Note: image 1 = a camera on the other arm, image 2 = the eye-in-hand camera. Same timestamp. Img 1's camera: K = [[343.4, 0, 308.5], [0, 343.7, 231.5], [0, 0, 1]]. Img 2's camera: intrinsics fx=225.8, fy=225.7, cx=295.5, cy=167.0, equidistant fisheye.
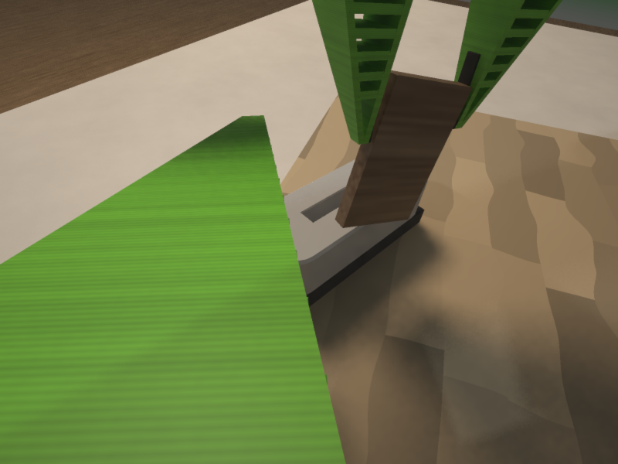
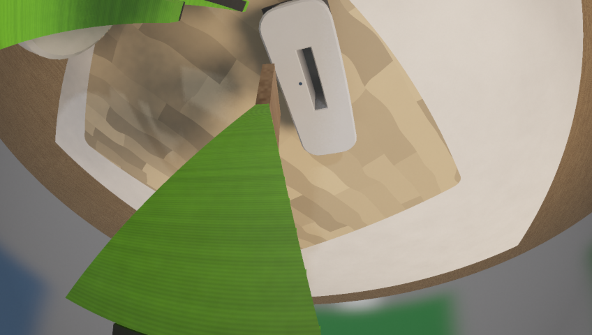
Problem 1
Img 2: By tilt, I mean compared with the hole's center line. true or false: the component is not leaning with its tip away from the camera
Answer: true

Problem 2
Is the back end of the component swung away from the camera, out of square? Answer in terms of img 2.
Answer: Yes

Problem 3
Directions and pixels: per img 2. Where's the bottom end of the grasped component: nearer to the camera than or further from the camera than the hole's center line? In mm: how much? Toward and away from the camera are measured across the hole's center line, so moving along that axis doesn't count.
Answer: Further, 9.6 mm

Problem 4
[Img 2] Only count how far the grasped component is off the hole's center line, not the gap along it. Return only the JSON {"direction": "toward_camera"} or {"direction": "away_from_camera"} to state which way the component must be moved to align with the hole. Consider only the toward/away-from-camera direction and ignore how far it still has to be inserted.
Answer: {"direction": "toward_camera"}

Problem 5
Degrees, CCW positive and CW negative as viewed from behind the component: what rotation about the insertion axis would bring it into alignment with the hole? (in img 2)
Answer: 15°

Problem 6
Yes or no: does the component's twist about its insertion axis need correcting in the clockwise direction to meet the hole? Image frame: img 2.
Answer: No

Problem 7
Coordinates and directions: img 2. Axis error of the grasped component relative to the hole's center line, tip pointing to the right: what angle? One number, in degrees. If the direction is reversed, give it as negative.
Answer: -7

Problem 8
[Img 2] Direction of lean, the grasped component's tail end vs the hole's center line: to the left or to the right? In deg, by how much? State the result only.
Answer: Right, 7 degrees
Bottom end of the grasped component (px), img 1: (373, 219)
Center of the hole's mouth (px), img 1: (337, 199)
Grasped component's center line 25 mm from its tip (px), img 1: (394, 170)
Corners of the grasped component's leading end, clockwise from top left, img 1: (334, 219), (399, 212), (407, 219), (342, 228)
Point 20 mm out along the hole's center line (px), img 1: (342, 166)
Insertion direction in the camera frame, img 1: [-0.06, 0.69, 0.72]
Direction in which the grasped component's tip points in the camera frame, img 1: [-0.24, 0.79, 0.56]
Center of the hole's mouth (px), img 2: (312, 80)
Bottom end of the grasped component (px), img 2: (272, 90)
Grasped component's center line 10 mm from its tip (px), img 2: (271, 102)
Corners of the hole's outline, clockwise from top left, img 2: (296, 50), (310, 47), (327, 108), (314, 110)
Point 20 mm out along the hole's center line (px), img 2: (312, 97)
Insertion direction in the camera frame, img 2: [0.08, -0.72, 0.69]
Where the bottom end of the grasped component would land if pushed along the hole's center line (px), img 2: (273, 87)
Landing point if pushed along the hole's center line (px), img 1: (371, 227)
